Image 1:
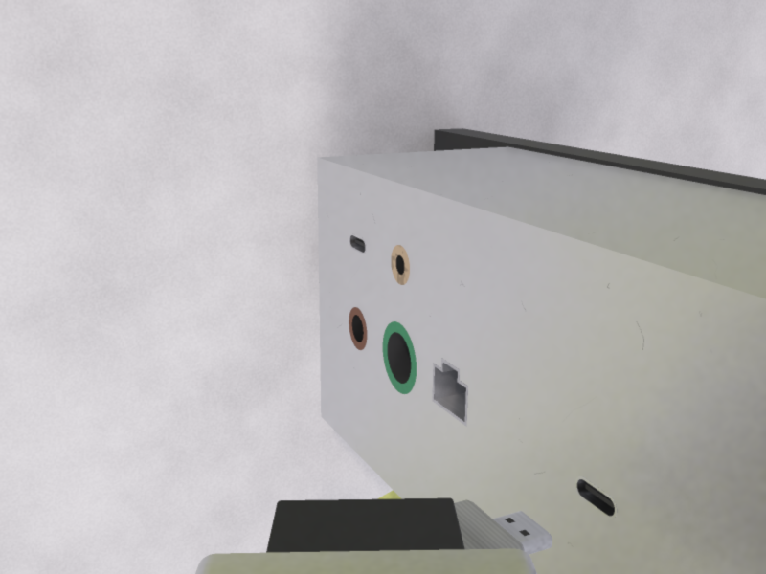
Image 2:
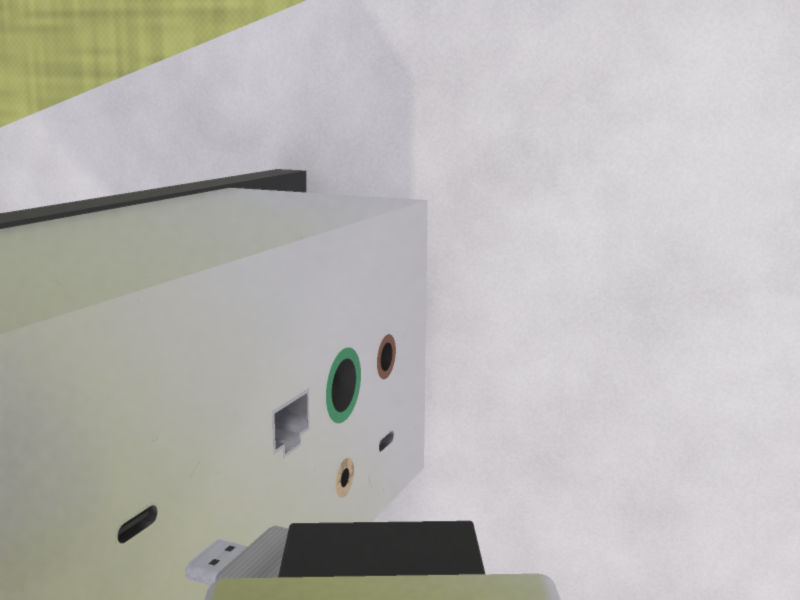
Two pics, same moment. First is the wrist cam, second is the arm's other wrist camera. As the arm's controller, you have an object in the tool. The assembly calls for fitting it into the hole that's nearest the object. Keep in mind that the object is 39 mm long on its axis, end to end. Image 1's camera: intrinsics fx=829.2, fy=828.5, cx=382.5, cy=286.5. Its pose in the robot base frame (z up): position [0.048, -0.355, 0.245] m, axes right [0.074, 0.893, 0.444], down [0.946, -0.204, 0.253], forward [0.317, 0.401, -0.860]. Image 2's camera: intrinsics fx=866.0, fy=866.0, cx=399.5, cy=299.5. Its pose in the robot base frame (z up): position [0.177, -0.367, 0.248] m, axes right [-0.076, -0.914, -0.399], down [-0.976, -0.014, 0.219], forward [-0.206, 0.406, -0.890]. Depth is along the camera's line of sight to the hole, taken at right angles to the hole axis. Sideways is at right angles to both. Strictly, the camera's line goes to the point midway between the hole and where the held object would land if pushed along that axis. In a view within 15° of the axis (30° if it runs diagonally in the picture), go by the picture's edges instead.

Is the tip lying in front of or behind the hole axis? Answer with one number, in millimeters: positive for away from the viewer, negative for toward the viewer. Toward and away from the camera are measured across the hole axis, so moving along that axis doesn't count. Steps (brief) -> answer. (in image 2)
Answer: Image 2: tip at (202, 558), hole at (137, 523)
Image 1: tip at (535, 528), hole at (595, 497)
Let g be the gap along the axis, d the offset away from image 2's camera, and s the offset downward in image 2
s ≈ 2.3 mm
In image 2 it looks 9.7 mm out along the axis: 0.81 g + 0.59 d - 0.01 s = 9.7
In image 1 it looks 1.9 mm across the axis (down is positive): -0.95 d - 0.3 s = 1.9
Solving: g = 14.0 mm, d = -2.7 mm
So: -2.7
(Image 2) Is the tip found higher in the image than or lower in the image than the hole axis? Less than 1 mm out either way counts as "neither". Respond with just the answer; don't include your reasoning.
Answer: lower
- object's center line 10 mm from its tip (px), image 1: (477, 546)
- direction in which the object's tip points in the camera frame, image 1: [0.90, -0.12, 0.43]
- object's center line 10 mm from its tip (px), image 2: (264, 574)
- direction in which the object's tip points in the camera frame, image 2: [-0.92, -0.10, 0.39]
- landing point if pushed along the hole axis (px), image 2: (121, 536)
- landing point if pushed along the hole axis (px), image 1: (611, 506)
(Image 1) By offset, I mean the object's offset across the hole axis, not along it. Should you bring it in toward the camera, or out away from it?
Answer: Out away from it
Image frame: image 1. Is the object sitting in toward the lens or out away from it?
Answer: in
